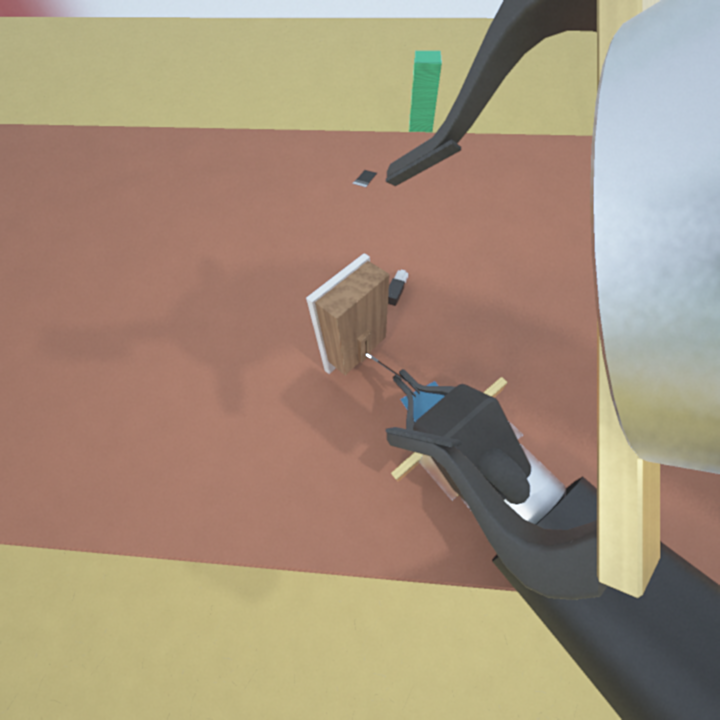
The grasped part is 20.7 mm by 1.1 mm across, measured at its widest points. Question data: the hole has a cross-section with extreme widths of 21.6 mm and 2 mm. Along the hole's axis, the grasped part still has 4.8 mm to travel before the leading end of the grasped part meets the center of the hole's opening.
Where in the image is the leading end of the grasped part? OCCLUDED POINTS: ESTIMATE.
(367, 354)
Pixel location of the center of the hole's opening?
(366, 348)
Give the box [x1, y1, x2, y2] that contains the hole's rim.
[365, 339, 367, 355]
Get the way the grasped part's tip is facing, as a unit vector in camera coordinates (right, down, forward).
[-0.82, -0.56, 0.06]
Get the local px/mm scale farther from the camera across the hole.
0.5
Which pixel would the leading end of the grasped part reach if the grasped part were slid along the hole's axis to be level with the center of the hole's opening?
(363, 351)
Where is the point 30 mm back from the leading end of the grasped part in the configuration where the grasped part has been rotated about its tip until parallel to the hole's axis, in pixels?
(395, 375)
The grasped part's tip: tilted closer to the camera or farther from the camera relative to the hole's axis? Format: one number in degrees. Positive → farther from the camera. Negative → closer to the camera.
-17.6
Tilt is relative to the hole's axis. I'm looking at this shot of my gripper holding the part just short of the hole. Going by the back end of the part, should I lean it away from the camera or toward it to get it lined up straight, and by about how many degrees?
Toward the camera, 17.6°
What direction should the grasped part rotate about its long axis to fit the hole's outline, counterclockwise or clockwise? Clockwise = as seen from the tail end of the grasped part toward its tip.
Clockwise
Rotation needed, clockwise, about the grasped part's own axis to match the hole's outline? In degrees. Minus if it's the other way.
28.4
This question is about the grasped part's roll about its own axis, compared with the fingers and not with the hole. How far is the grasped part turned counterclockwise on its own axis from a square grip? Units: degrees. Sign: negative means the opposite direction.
14.8
